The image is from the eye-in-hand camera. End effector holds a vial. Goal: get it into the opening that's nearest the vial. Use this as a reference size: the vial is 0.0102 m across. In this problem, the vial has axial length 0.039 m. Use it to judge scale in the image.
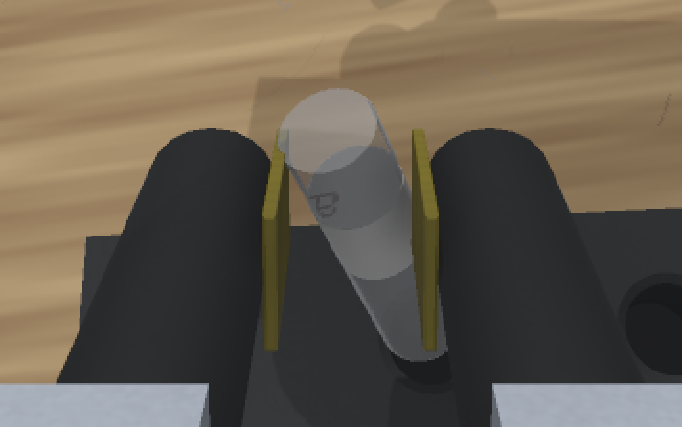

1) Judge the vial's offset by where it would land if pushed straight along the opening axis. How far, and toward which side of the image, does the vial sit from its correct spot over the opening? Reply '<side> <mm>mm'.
left 0.6mm
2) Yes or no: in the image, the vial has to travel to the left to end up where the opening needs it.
No
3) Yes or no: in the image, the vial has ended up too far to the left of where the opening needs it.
Yes
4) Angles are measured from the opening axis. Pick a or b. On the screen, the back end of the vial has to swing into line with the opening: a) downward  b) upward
a
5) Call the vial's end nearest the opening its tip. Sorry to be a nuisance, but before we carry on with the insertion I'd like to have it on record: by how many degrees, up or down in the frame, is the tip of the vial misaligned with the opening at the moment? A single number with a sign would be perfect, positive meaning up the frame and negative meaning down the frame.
-21°
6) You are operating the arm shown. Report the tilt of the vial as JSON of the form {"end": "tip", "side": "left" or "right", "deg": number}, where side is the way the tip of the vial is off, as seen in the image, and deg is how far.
{"end": "tip", "side": "right", "deg": 11}
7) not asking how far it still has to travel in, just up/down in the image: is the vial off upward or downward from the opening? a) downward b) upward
b
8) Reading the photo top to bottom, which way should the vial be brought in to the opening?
Toward the bottom
